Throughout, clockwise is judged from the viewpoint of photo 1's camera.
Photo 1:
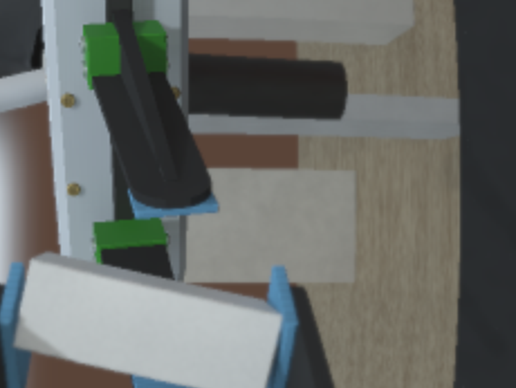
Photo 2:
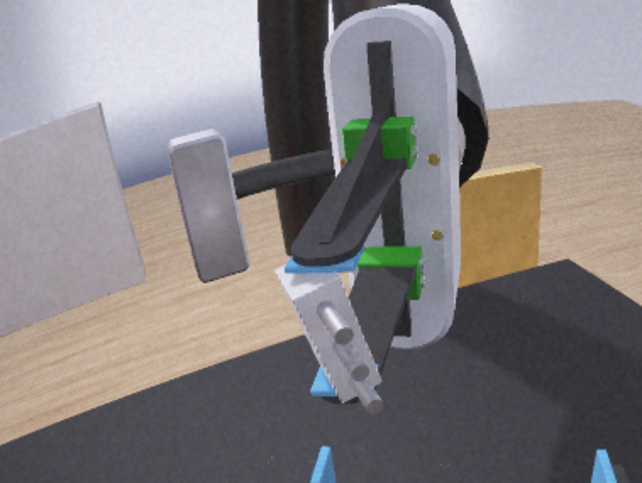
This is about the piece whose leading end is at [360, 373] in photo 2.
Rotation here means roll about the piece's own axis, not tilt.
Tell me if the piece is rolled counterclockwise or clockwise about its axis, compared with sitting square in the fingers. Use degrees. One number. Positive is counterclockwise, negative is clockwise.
-12

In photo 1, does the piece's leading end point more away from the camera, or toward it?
Away
